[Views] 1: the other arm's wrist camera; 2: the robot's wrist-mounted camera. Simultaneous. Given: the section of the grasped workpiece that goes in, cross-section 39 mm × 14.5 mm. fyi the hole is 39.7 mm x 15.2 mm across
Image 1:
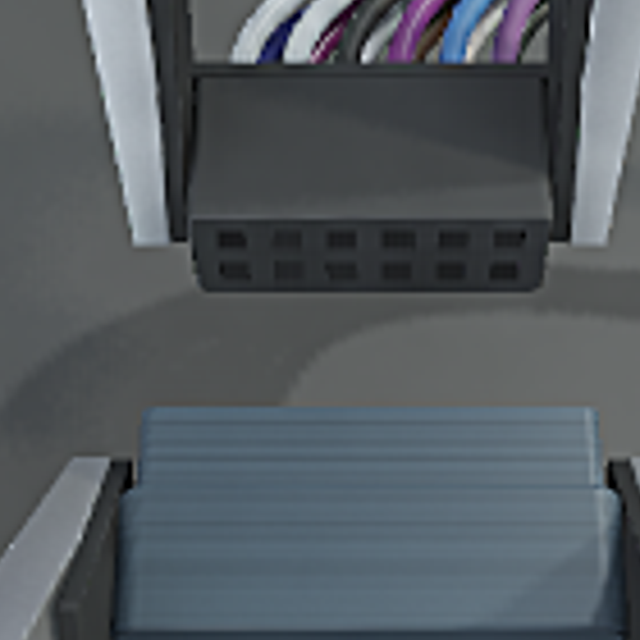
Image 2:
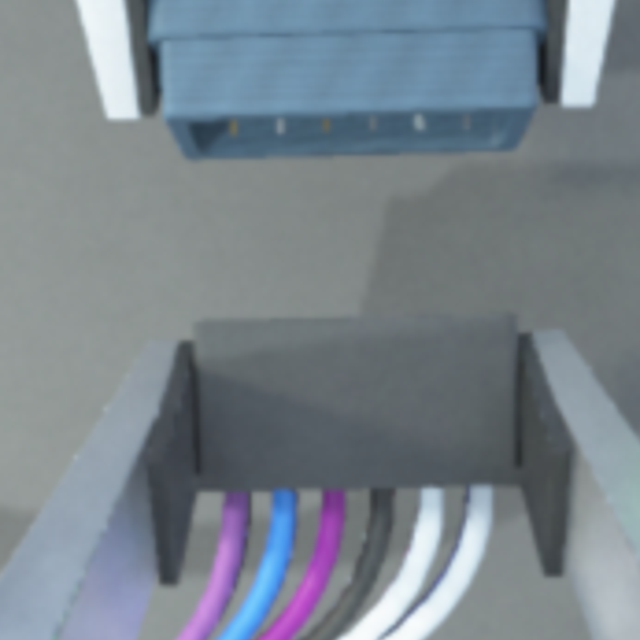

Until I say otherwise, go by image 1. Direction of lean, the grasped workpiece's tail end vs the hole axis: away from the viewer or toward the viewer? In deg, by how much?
0 degrees
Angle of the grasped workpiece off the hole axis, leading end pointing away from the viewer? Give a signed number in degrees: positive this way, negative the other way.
0
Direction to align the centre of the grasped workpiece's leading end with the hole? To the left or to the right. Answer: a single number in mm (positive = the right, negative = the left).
0
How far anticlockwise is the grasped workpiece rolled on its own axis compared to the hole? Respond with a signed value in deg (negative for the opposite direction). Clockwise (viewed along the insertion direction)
0
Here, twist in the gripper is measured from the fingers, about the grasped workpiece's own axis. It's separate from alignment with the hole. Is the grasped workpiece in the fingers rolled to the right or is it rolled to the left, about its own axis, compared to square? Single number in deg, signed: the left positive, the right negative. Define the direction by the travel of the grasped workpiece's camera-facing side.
0
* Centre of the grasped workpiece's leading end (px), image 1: (369, 256)
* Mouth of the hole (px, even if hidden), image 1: (369, 452)
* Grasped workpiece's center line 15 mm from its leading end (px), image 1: (369, 146)
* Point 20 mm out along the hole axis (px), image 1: (369, 288)
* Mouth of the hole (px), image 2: (350, 135)
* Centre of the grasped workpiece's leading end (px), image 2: (354, 324)
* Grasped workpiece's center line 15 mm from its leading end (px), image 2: (357, 444)
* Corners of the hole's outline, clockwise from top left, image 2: (184, 122), (515, 112), (501, 147), (200, 155)
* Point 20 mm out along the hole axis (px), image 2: (353, 292)
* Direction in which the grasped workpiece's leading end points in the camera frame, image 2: [-0.02, -1.00, 0.06]
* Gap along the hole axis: 24 mm
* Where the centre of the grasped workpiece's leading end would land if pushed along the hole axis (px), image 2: (350, 135)
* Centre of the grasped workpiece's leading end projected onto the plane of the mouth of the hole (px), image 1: (369, 452)
